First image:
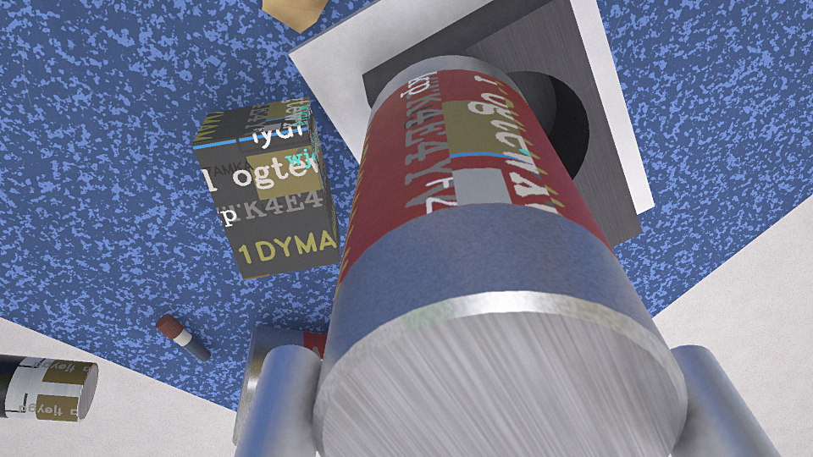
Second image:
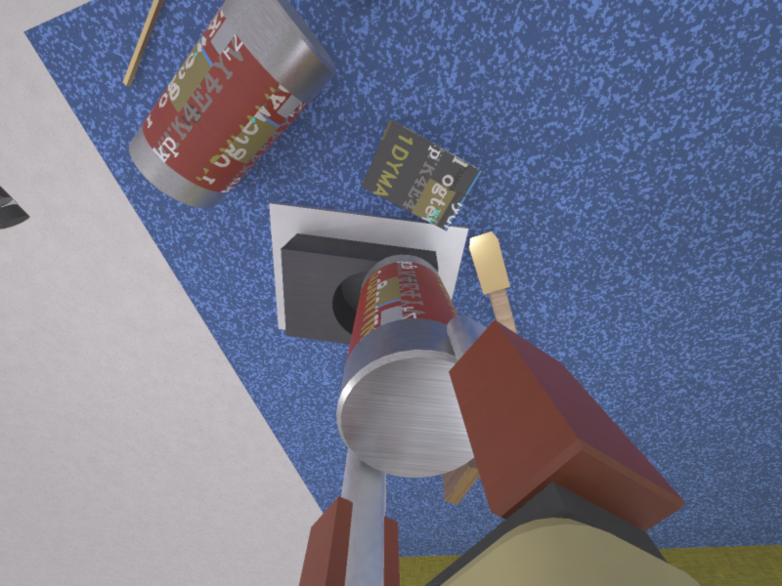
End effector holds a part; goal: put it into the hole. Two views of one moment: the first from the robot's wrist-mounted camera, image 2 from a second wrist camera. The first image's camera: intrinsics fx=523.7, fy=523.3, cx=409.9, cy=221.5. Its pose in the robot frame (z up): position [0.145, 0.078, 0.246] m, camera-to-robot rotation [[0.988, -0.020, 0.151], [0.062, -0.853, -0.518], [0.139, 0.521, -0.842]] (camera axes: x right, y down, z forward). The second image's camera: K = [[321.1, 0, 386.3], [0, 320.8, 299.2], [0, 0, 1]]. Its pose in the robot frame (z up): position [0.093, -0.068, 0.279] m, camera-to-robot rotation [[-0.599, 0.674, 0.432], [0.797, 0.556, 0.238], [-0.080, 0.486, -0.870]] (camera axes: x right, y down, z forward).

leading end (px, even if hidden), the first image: (448, 136)
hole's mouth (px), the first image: (512, 150)
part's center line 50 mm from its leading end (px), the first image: (458, 197)
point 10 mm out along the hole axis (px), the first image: (520, 160)
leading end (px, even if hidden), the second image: (402, 293)
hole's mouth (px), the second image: (371, 308)
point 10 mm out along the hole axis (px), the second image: (370, 314)
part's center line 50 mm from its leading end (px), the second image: (405, 322)
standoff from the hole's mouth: 7 mm
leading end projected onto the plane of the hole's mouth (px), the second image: (402, 289)
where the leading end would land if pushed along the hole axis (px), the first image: (445, 130)
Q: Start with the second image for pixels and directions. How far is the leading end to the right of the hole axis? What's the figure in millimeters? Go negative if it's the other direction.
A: +23
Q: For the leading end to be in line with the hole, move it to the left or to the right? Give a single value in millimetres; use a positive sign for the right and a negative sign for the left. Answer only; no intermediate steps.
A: -23
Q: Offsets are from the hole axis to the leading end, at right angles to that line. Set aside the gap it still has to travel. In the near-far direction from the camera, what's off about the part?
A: It's too near the camera.
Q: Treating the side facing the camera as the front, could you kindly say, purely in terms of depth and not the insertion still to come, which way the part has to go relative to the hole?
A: Toward the back
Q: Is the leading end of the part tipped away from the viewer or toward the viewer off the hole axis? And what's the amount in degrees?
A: away, 7°
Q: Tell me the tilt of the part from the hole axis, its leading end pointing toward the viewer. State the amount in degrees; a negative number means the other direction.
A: -7
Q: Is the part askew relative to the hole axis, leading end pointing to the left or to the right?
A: left
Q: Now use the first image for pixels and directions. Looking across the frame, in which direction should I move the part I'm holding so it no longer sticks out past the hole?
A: To the right.
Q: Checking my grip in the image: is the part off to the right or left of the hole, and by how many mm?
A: Left, 30 mm
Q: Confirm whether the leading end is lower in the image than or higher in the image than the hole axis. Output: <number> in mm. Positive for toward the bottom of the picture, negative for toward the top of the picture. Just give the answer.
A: -11
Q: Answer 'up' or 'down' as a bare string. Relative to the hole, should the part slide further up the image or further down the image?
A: down
